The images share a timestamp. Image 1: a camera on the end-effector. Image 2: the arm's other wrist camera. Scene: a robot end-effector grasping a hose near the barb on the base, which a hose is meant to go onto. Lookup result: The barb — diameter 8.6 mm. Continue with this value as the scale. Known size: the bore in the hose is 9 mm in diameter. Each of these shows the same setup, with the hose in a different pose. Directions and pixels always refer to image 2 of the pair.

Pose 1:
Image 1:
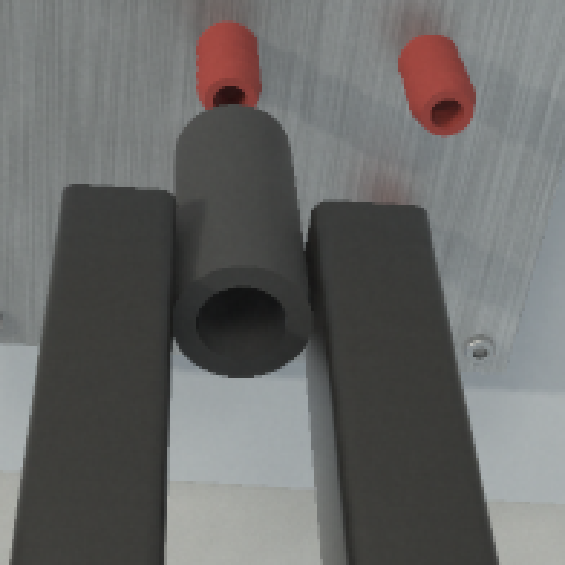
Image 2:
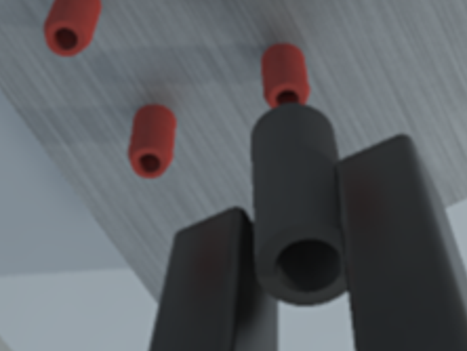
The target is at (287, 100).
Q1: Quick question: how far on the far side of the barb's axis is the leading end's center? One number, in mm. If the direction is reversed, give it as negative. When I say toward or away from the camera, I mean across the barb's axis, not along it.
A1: 0.0

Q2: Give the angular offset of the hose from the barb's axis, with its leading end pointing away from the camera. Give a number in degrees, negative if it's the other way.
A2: 0.0

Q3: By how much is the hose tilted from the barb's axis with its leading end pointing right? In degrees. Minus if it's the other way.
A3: 0.0

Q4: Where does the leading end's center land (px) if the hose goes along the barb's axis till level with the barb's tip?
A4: (287, 100)

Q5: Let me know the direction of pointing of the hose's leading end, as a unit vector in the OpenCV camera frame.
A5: [-0.04, -0.47, 0.88]

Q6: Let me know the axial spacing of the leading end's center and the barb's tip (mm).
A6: 13.6

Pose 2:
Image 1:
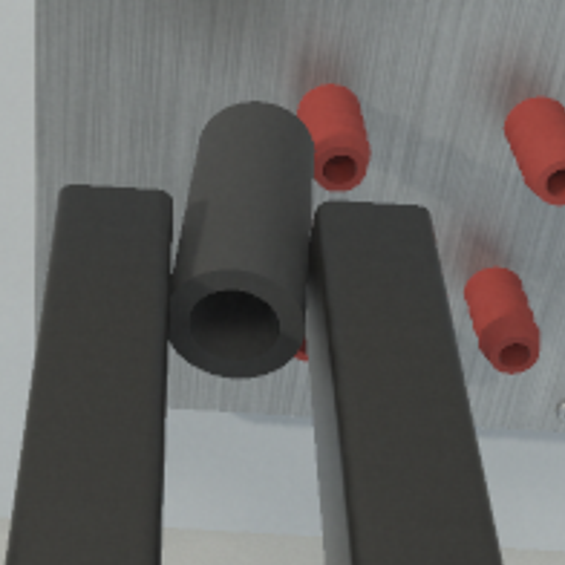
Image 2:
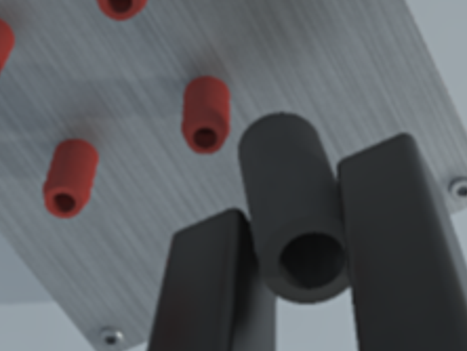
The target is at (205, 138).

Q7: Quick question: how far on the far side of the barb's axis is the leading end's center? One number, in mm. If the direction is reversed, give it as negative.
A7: -0.4

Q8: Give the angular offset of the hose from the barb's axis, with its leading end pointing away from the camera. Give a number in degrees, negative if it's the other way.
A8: +4.5

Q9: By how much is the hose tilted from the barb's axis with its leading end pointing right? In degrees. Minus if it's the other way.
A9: -4.6

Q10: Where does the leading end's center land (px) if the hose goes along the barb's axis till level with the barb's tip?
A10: (277, 133)

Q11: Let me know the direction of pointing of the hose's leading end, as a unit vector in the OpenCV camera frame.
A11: [-0.11, -0.39, 0.91]

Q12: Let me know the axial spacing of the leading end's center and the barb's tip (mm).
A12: 5.2

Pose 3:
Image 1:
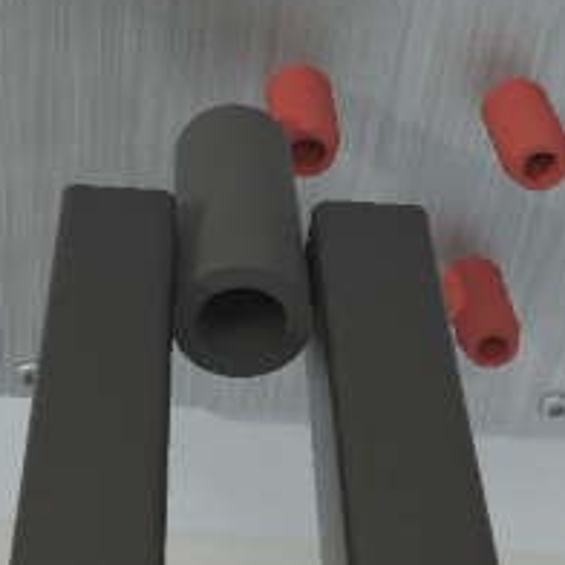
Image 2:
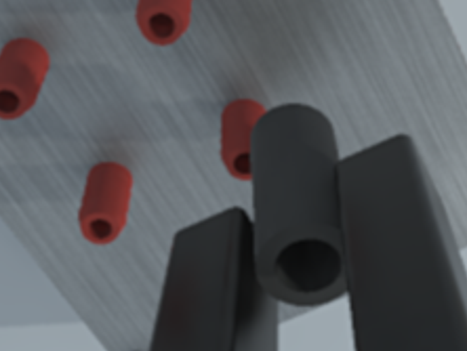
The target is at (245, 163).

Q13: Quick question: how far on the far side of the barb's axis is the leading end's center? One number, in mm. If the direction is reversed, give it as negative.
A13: -4.0

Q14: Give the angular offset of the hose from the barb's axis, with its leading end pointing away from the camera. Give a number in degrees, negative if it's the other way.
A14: 0.0

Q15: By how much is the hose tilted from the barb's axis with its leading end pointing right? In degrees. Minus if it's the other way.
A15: 0.0

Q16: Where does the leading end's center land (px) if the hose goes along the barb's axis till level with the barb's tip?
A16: (292, 139)

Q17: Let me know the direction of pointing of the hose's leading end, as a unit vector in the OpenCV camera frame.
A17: [-0.04, -0.47, 0.88]

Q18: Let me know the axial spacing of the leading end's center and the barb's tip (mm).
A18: 0.2

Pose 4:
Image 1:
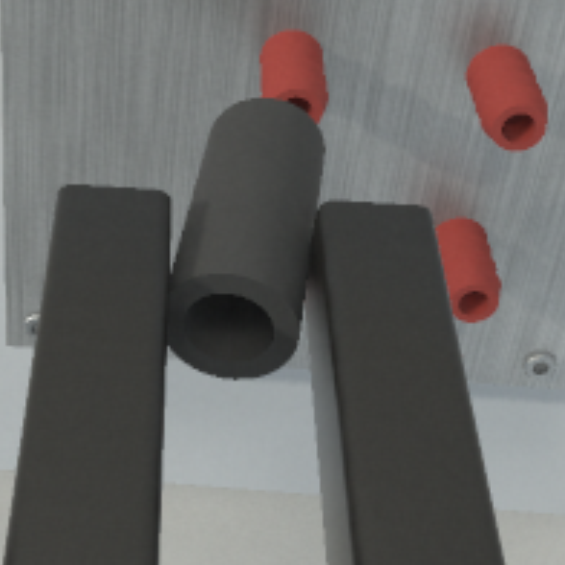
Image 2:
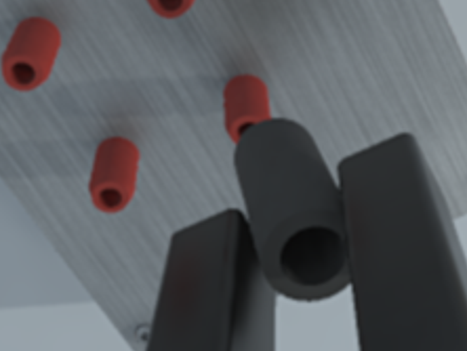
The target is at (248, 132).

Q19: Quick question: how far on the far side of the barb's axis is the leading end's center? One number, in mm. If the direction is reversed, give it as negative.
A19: -0.7

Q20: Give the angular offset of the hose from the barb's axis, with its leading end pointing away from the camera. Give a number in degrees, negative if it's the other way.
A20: +6.0

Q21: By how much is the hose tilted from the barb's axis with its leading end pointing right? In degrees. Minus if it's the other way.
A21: -5.6

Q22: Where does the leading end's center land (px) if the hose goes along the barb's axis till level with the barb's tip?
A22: (271, 126)

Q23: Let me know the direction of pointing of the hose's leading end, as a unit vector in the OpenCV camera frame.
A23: [-0.14, -0.34, 0.93]

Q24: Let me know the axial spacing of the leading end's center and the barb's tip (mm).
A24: 10.4
